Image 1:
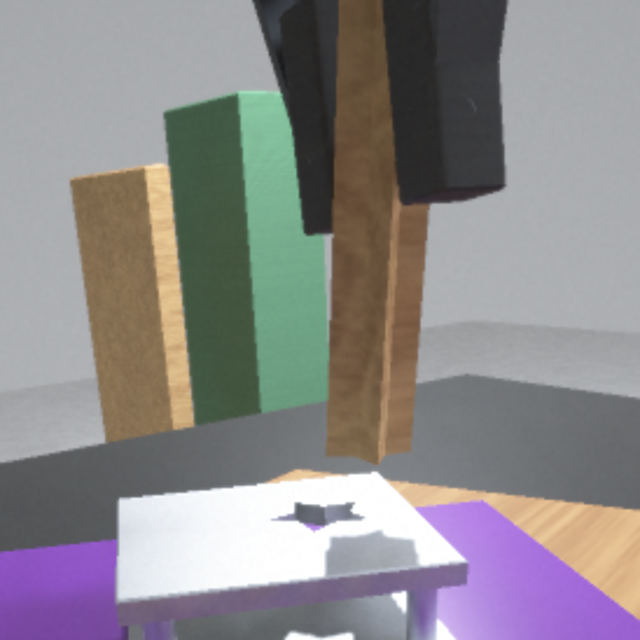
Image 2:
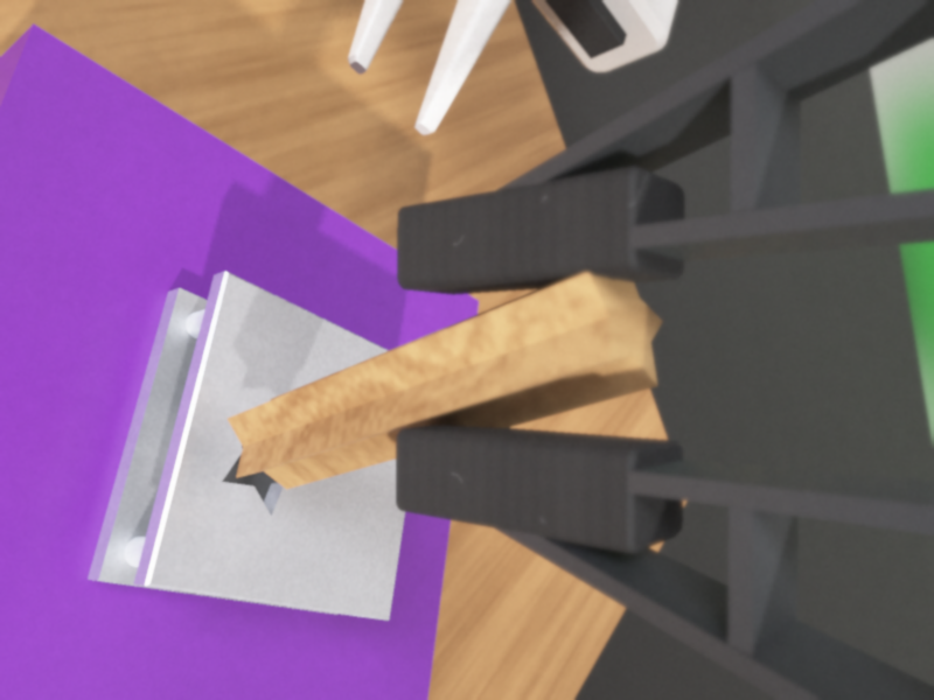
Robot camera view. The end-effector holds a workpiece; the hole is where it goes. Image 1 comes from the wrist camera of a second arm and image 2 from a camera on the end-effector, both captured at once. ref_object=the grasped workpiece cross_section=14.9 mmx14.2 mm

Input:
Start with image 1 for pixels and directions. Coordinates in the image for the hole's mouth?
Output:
(321, 514)
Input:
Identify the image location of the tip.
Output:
(364, 449)
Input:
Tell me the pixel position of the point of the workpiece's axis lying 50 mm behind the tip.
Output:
(381, 122)
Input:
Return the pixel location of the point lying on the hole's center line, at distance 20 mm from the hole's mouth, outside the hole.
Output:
(315, 399)
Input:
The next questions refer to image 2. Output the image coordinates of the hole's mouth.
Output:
(268, 459)
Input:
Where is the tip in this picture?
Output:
(266, 444)
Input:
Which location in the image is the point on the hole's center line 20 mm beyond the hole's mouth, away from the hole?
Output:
(343, 453)
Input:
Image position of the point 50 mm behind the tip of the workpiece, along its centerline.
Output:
(511, 359)
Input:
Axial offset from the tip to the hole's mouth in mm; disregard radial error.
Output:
10.8 mm
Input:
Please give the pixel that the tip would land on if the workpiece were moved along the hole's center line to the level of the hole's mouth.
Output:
(227, 448)
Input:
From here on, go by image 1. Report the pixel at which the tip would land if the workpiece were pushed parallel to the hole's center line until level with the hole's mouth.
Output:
(366, 509)
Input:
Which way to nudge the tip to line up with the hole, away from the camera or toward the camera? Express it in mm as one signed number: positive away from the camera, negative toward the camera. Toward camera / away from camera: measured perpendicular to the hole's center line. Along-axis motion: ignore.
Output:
-1.9
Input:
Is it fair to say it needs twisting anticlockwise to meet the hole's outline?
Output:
No
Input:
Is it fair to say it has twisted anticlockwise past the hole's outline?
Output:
Yes
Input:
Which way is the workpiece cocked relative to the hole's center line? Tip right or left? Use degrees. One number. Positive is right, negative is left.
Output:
-4
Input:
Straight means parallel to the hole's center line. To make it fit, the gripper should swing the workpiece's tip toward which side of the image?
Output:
Right
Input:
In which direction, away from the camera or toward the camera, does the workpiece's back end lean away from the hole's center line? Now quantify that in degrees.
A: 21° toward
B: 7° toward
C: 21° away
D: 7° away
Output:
B
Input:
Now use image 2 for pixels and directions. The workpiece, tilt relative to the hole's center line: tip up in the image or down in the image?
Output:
down
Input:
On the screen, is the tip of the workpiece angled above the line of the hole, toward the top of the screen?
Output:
No
